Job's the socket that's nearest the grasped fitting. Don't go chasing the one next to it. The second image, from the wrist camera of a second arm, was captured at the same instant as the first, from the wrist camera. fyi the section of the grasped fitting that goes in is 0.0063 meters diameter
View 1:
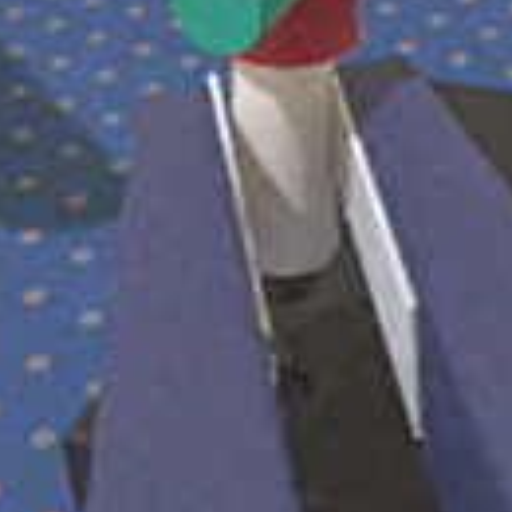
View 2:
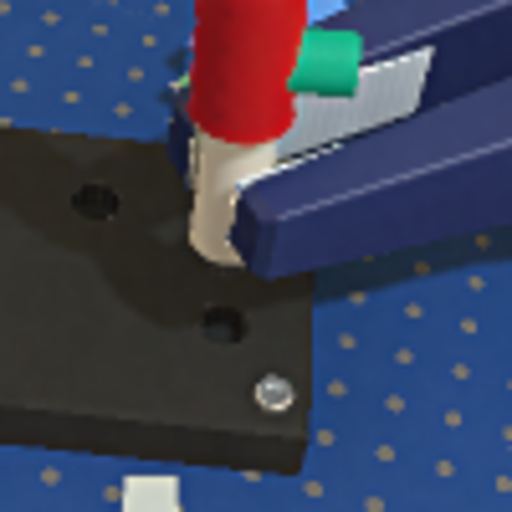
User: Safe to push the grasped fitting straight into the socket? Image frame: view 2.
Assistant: Not yet. Swing the grasped fitting's top 3 degrees to the right and 4 degrees nearer to the camera, pivoting on its tip. Shift the grasped fitting 1.3 mm to the right and 1.2 mm nearer to the camera. Then push it straight in.
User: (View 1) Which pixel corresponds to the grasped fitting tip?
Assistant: [283, 285]
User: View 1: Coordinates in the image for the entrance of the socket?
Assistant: [276, 385]
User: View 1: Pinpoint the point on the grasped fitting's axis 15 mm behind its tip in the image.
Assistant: [283, 151]
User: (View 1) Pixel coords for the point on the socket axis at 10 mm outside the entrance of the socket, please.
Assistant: [267, 304]
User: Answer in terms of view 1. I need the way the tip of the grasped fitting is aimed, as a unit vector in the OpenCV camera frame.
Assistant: [0.00, 0.88, 0.47]
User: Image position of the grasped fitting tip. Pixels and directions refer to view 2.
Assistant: [226, 262]
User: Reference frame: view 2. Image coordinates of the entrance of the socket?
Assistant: [224, 322]
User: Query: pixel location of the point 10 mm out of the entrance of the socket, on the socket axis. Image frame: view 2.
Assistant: [232, 279]
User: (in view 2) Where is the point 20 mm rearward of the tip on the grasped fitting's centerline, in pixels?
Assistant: [237, 152]
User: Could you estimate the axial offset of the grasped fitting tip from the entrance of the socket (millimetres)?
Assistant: 11.8
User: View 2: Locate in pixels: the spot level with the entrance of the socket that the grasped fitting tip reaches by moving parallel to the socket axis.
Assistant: [216, 314]
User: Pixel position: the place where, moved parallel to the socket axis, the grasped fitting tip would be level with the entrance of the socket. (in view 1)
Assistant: [293, 380]
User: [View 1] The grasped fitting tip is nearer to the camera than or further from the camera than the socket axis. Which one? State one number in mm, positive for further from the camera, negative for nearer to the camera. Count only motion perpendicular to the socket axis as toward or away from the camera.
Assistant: +0.4
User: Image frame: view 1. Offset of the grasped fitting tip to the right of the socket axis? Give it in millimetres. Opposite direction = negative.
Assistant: +1.7
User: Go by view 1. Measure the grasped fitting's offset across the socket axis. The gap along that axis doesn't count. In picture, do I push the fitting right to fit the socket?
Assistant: No
